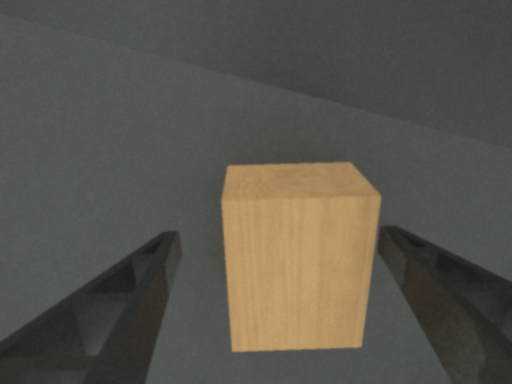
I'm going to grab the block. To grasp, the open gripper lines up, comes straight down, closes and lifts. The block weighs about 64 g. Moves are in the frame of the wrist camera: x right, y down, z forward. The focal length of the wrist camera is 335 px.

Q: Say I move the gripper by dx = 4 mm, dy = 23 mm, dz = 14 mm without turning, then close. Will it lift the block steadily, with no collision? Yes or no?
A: Yes

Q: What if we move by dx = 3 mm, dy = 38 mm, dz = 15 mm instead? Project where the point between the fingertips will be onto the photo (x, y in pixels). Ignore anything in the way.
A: (284, 329)

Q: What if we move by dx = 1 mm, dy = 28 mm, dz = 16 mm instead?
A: (280, 302)

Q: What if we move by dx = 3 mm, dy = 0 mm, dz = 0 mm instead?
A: (288, 241)

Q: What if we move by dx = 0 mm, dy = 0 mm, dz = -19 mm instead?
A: (284, 250)

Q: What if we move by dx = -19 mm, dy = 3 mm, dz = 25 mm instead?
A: (231, 240)
